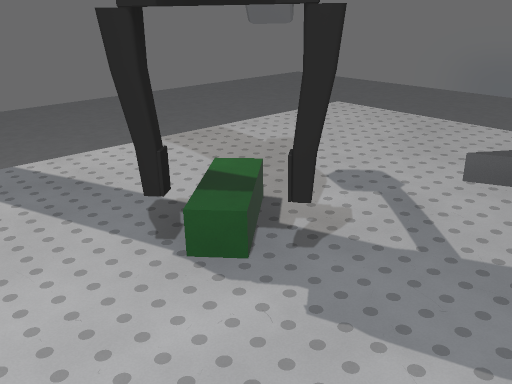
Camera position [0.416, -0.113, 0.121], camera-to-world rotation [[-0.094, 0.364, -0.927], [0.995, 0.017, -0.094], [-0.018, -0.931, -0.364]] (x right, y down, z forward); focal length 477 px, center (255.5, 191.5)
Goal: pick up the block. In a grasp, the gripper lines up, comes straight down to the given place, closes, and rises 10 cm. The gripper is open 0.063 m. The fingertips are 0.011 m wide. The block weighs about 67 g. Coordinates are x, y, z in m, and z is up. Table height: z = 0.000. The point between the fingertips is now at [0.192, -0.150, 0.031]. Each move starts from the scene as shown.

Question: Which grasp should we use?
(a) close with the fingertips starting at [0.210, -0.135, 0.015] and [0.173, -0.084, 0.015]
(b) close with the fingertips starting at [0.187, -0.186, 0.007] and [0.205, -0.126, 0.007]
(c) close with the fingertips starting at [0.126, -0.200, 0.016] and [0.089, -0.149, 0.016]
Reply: (b)

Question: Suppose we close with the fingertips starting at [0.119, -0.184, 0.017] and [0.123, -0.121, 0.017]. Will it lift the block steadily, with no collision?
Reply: Yes

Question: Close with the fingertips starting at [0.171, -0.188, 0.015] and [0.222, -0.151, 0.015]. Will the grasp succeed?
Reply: No

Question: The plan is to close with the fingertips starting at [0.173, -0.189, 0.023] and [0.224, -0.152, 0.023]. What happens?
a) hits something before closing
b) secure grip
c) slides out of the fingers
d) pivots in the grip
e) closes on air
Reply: c

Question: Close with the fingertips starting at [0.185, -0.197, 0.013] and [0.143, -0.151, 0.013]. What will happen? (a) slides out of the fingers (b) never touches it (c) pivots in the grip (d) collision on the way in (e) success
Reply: d

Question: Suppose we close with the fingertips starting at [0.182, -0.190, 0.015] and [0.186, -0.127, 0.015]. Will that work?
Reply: Yes.

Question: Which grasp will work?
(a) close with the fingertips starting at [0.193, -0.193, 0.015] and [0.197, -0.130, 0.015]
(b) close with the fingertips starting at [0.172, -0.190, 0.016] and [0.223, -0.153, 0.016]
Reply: (a)

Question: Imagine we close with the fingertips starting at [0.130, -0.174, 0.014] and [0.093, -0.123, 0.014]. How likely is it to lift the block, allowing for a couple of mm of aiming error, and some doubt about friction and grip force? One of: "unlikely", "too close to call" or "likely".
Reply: unlikely

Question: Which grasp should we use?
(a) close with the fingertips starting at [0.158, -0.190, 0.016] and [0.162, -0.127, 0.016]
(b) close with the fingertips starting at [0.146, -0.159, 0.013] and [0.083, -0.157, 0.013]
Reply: (a)

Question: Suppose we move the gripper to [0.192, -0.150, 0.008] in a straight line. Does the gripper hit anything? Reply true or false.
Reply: false
